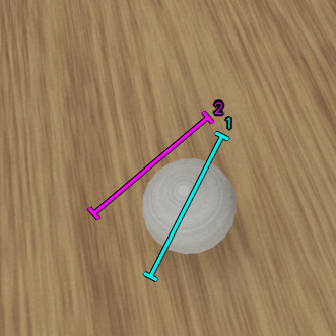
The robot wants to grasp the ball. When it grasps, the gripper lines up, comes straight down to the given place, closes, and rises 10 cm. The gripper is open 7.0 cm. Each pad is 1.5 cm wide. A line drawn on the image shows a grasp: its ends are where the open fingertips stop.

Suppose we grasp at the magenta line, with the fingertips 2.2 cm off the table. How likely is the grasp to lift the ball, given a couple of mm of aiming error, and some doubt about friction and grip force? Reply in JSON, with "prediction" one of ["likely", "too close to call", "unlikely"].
{"prediction": "unlikely"}
